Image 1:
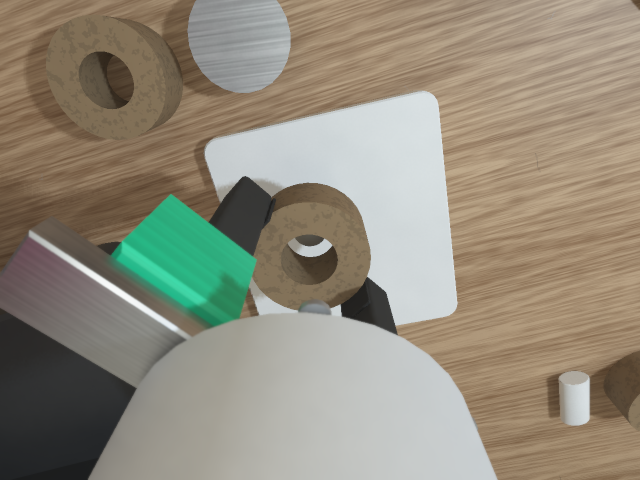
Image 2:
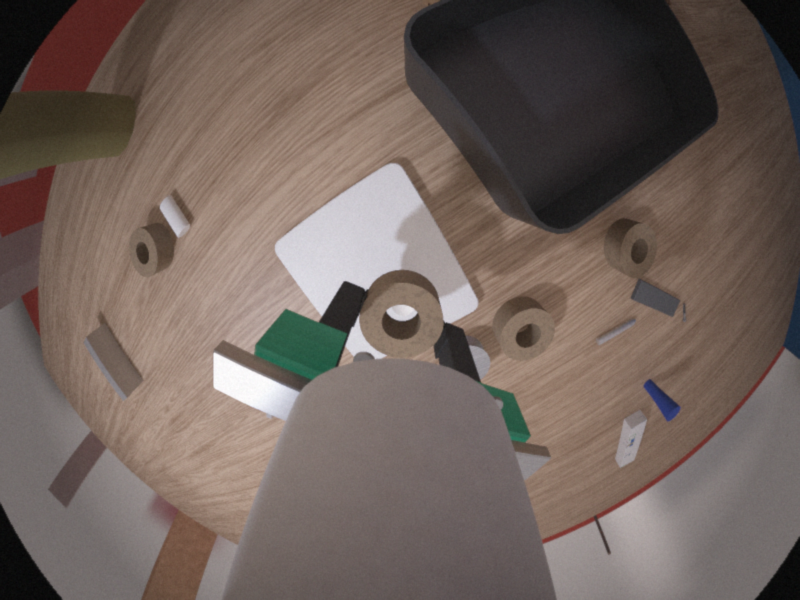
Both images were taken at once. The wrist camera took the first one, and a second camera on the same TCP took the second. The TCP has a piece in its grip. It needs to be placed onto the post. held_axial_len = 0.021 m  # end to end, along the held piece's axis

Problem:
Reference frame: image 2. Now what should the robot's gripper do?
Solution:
It's lined up and straight, so slide it straight on.
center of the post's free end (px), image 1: [309, 231]
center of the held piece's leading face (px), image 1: [310, 234]
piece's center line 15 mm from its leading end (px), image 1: [309, 252]
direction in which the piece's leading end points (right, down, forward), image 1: [0.00, -0.42, 0.91]
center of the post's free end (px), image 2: [403, 305]
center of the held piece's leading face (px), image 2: [402, 305]
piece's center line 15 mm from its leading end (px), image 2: [401, 317]
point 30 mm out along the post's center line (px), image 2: [402, 332]
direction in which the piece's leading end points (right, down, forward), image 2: [0.00, -0.42, 0.91]
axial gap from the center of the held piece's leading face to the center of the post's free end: 0.1 cm
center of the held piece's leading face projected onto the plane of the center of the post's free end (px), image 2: [402, 304]
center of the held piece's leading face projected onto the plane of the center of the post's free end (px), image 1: [310, 233]
